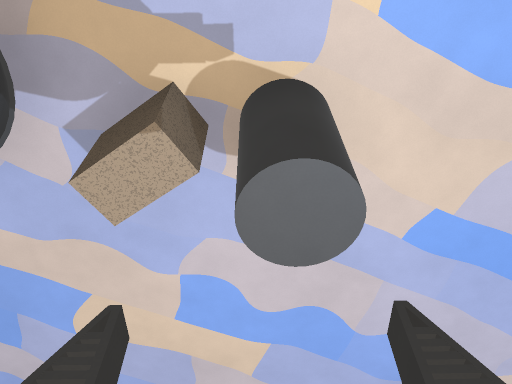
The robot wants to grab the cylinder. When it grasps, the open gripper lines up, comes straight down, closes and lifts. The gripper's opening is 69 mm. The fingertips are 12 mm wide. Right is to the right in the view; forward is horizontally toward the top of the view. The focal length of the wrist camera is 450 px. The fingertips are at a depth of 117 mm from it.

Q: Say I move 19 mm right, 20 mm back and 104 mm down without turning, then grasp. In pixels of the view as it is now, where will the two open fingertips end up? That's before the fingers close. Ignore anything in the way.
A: (223, 183) and (367, 181)

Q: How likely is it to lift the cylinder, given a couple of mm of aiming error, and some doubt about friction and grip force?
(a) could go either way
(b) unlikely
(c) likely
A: c

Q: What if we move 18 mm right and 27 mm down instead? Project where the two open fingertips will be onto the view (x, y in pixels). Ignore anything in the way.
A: (204, 254) and (426, 251)

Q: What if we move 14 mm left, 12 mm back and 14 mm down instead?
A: (97, 312) and (326, 309)
